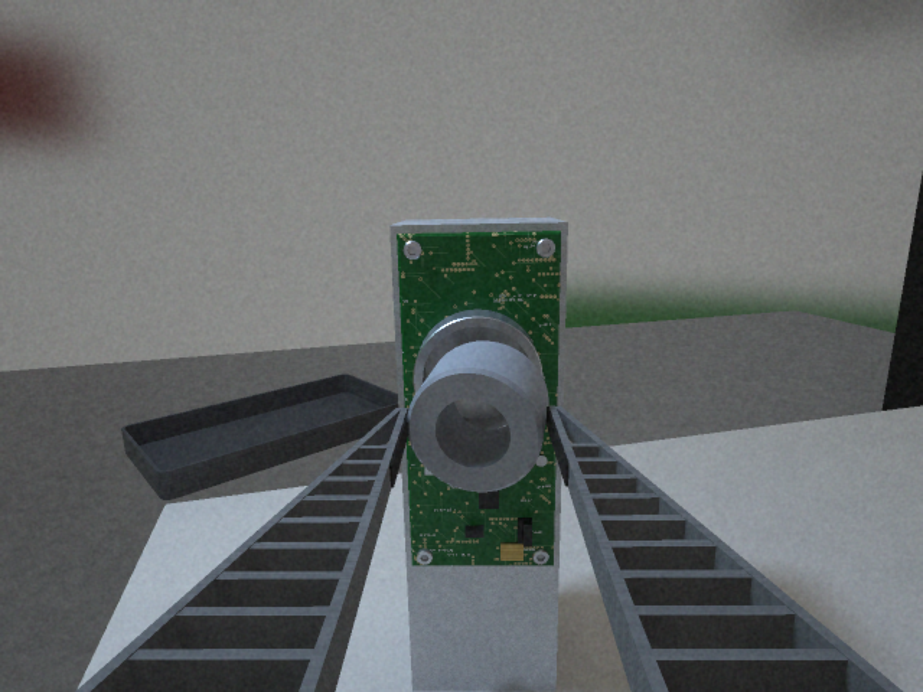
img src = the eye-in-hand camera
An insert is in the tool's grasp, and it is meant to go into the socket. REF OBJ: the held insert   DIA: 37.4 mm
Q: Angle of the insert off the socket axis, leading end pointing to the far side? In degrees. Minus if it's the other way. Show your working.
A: Leading end at (487, 398)
20 mm back along its center line: (474, 428)
If it were straight, that would be at (488, 423)
The difference has a component of 4.9 px to the far side
At about 3.42 px/mm, that's 4.9 / 3.42 = 1.4 mm
Its tail end leans asin(1.4 / 20) = 4° that way, so its leading end points to the near side
Final answer: -4
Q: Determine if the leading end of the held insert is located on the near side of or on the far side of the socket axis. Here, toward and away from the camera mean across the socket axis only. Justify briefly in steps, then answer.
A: Leading end at (487, 398), socket at (477, 380)
Gap along the axis ≈ 21.7 mm
Pushed straight in, it lands at (485, 377)
Its miss has a component of 2.7 px to the near side
Scale that way ≈ 2.79 px/mm
Offset = 2.7 / 2.79 = 1.0 mm
Final answer: Near side
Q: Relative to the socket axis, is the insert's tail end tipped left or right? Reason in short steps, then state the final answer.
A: Leading end at (487, 398)
20 mm back along its center line: (474, 428)
If it were straight, that would be at (488, 423)
The difference has a component of 14.0 px left
At about 3.66 px/mm, that's 14.0 / 3.66 = 3.8 mm
Its tail end leans asin(3.8 / 20) = 11° that way, so its leading end points right
Final answer: Left
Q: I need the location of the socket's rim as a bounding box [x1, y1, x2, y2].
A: [423, 327, 532, 431]
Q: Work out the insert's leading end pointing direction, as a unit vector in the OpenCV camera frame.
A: [0.21, -0.32, 0.92]
